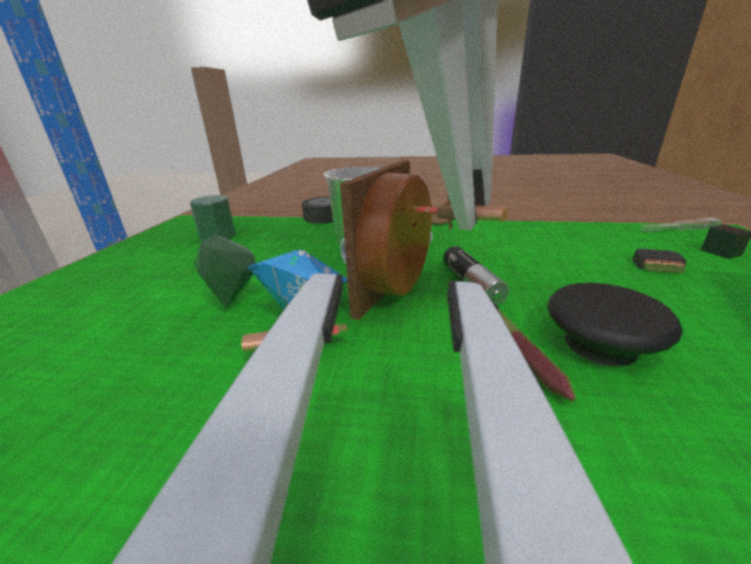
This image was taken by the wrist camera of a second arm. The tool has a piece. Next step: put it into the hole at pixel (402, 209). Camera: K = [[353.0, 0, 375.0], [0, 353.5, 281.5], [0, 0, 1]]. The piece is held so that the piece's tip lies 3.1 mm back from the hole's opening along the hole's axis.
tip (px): x=412, y=208
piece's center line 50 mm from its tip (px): x=496, y=213
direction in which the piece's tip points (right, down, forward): [-0.80, -0.17, 0.57]
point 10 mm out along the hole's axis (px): x=418, y=211
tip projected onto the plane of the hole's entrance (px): x=407, y=208
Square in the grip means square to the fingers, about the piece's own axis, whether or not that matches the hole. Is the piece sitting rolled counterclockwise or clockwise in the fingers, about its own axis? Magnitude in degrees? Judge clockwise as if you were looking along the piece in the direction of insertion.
Hard to tell from this view: somewhere between 62 degrees clockwise and 8 degrees counterclockwise. I'd look again from closer, or from another side.
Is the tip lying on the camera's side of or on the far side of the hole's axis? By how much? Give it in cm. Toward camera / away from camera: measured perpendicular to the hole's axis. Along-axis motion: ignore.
far side, 0.75 cm
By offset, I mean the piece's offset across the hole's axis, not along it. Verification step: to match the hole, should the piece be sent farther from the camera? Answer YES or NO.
NO
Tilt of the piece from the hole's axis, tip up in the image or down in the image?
down
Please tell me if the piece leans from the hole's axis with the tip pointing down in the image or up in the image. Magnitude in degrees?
down, 2 degrees
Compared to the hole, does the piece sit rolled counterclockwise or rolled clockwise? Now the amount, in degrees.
Hard to tell from this view: somewhere between 14 degrees clockwise and 55 degrees counterclockwise. I'd look again from closer, or from another side.
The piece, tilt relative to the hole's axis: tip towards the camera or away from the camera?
away
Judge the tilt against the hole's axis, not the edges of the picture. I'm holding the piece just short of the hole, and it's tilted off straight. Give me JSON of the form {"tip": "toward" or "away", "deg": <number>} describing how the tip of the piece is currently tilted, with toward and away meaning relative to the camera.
{"tip": "away", "deg": 9}
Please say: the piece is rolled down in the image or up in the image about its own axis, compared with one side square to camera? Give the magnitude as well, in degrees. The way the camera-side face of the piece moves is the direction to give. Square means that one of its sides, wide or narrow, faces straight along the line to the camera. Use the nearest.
Can't tell exactly from this view: probably between 24 degrees up and 45 degrees down. I'd look again from closer, or from another side.
